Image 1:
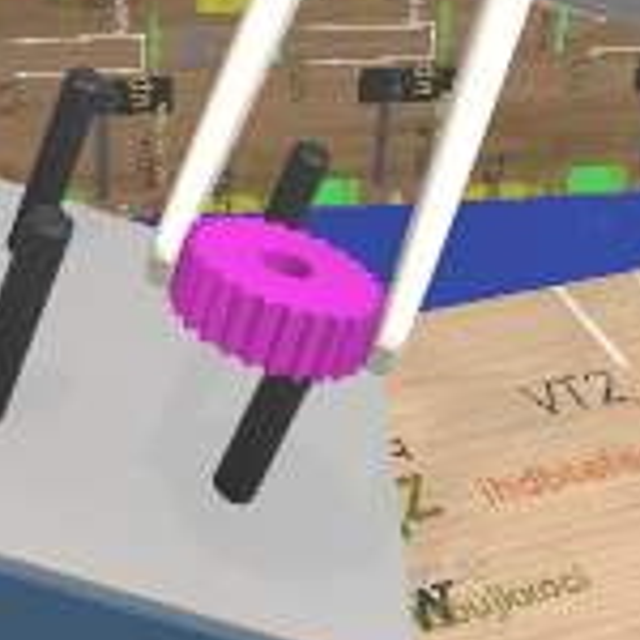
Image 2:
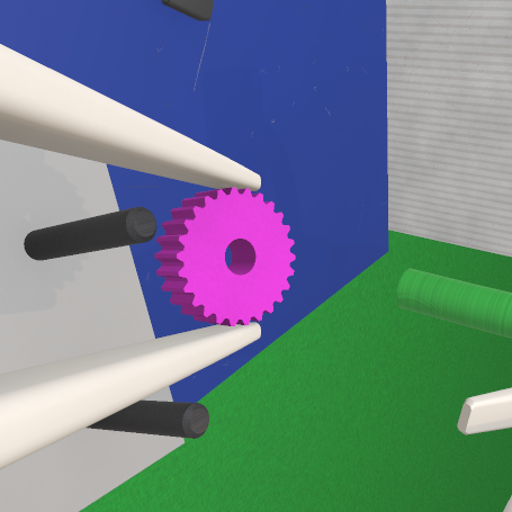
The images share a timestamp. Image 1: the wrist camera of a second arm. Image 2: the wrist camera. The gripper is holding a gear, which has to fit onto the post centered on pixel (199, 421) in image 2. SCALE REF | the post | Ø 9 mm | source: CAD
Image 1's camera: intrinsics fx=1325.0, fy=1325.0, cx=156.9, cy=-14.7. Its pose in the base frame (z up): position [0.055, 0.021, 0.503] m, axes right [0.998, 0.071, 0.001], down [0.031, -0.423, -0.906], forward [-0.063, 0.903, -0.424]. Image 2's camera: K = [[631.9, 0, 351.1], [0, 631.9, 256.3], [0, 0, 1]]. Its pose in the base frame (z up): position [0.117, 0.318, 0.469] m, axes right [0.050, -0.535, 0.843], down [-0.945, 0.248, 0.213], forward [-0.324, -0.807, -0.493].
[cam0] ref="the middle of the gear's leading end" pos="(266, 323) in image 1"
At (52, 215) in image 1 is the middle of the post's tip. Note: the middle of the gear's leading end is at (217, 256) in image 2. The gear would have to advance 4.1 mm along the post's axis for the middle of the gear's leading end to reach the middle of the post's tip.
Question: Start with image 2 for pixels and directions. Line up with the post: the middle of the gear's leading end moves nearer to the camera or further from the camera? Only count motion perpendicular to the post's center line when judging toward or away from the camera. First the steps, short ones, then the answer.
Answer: Image 2: leading end at (217, 256), post at (199, 421)
Image 1: leading end at (266, 323), post at (52, 215)
Let g be the gap along the axis, d the offset away from image 2's camera, and s the offset downward in image 2
s ≈ -42.6 mm
In image 2 it looks -1.2 mm out along the axis: 0.67 g + 0.73 d + 0.14 s = -1.2
In image 1 it looks -4.7 mm out along the axis: 0.81 g - 0.56 d + 0.15 s = -4.7
Solving: g = 4.0 mm, d = 2.8 mm
Answer: Nearer

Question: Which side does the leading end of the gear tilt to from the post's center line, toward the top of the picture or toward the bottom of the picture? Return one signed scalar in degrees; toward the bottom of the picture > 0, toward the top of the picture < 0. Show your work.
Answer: Leading end at (217, 256)
10 mm back along its center line: (237, 256)
If it were straight, that would be at (244, 253)
The difference has a component of 4.3 px toward the bottom of the picture
At about 3.88 px/mm, that's 4.3 / 3.88 = 1.1 mm
Its back end leans asin(1.1 / 10) = 6° that way, so its leading end points toward the top of the picture
Answer: -6

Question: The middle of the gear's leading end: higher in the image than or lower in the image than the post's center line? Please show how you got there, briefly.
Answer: Leading end at (217, 256), post at (199, 421)
Gap along the axis ≈ 4.1 mm
Pushed straight on, it lands at (206, 258)
Its miss has a component of 162.4 px toward the top of the picture
Scale that way ≈ 3.82 px/mm
Offset = 162.4 / 3.82 = 42.5 mm
Answer: Higher

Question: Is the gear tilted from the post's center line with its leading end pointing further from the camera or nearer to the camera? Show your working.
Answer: Leading end at (217, 256)
10 mm back along its center line: (237, 256)
If it were straight, that would be at (244, 253)
The difference has a component of 5.5 px nearer to the camera
At about 2.83 px/mm, that's 5.5 / 2.83 = 1.9 mm
Its back end leans asin(1.9 / 10) = 11° that way, so its leading end points further from the camera
Answer: Further
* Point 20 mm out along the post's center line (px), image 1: (85, 126)
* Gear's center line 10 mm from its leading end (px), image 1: (284, 270)
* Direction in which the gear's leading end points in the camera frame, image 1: [-0.29, 0.93, 0.22]
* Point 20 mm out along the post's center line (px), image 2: (256, 425)
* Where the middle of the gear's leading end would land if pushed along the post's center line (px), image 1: (258, 340)

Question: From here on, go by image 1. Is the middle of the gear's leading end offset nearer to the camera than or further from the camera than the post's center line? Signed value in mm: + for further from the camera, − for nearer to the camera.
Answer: -9.4

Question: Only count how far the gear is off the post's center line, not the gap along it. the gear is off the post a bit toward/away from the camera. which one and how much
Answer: toward, 9.4 mm
